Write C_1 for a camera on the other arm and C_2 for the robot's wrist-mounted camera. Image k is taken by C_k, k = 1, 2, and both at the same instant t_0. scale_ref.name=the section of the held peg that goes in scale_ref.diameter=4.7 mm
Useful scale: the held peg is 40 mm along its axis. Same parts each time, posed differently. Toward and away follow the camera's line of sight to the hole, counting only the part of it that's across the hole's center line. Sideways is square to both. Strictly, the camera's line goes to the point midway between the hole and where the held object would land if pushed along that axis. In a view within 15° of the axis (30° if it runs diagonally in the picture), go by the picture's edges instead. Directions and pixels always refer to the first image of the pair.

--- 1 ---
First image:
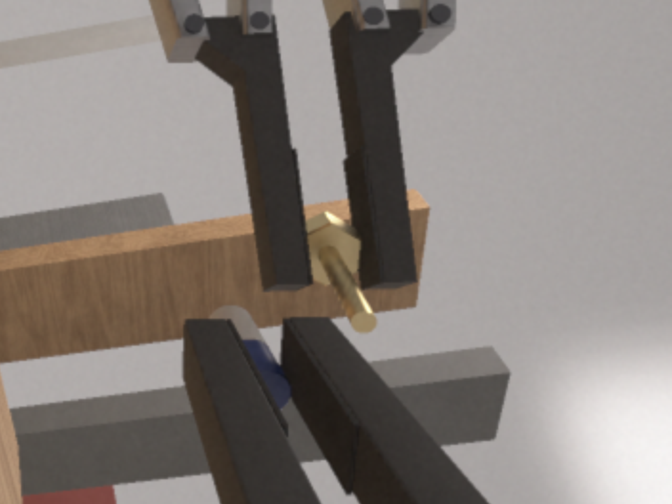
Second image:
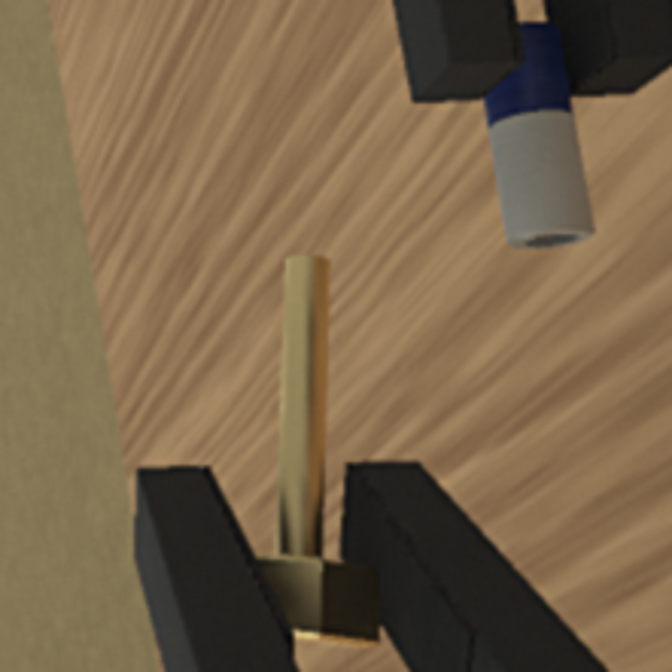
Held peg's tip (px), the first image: [364, 322]
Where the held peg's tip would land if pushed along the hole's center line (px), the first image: [366, 325]

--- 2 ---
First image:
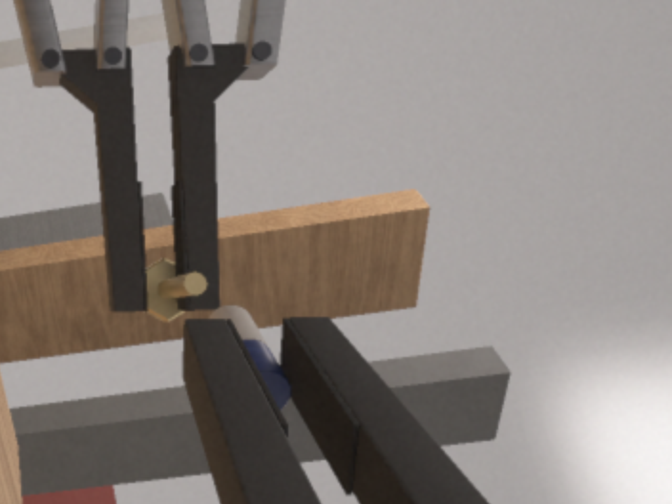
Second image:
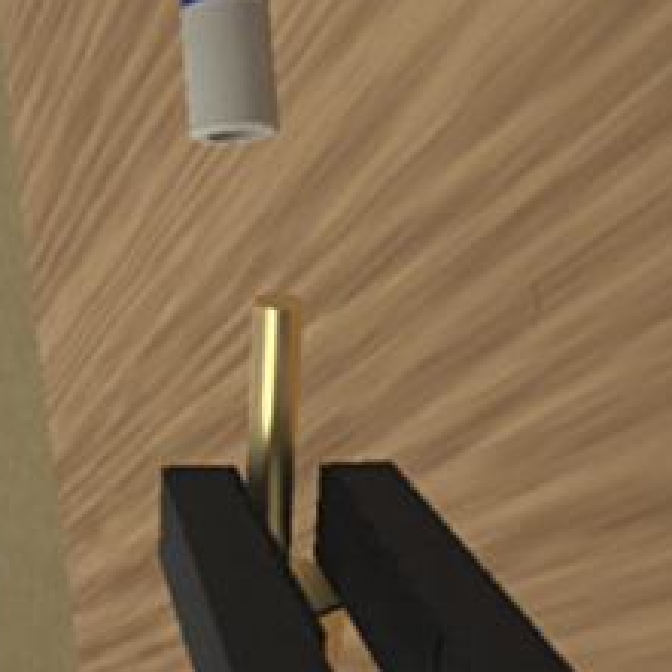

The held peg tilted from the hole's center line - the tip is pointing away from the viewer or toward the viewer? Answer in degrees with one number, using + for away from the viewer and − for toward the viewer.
-25.0

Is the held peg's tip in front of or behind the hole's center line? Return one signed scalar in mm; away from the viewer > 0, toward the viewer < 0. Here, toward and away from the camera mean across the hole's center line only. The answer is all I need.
-2
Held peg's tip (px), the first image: [195, 283]
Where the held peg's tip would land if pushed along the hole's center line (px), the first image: [214, 321]

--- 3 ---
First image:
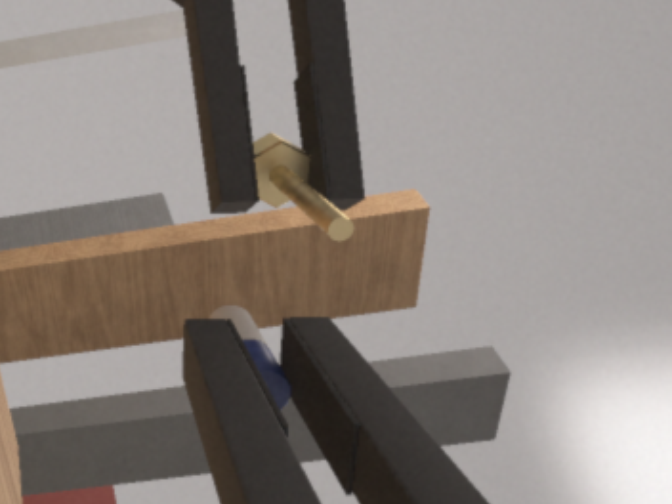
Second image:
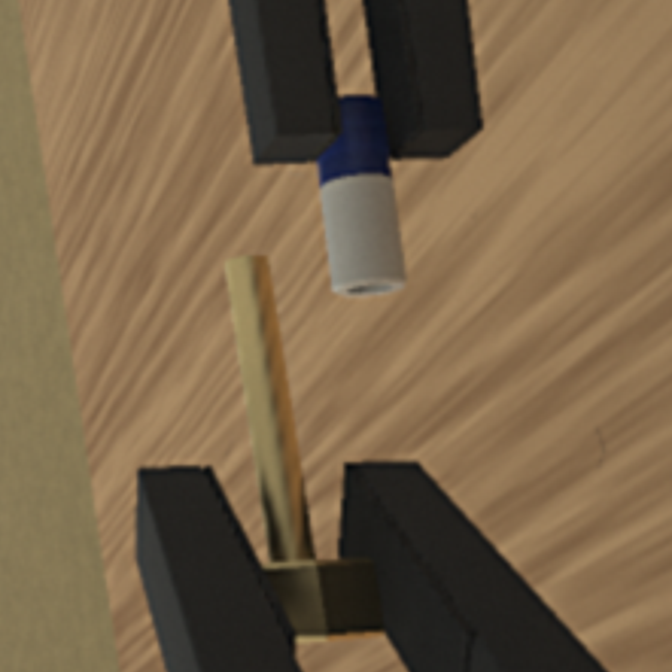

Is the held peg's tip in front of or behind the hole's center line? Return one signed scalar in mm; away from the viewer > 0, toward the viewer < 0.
-4
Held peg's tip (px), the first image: [341, 229]
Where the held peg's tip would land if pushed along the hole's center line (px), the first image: [342, 230]

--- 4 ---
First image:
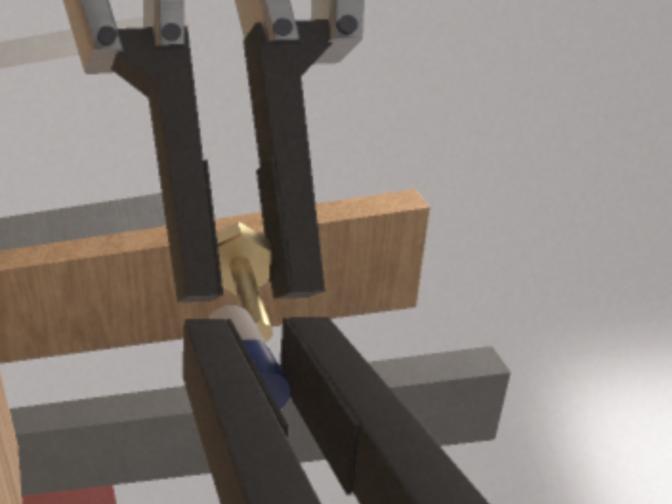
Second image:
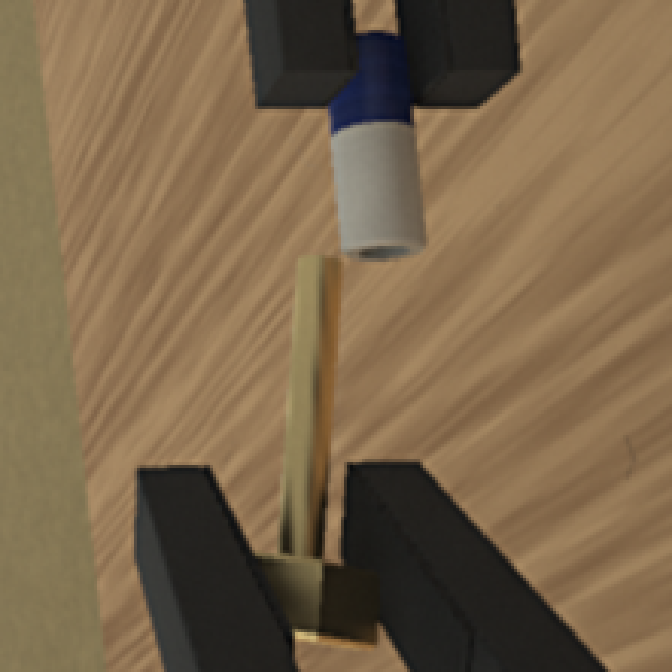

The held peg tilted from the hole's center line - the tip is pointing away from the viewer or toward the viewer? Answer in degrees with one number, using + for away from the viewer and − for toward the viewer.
-4.2

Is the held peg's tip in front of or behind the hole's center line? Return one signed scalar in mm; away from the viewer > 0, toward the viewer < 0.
+5
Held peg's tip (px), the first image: [260, 332]
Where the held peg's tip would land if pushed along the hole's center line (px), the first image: [260, 334]
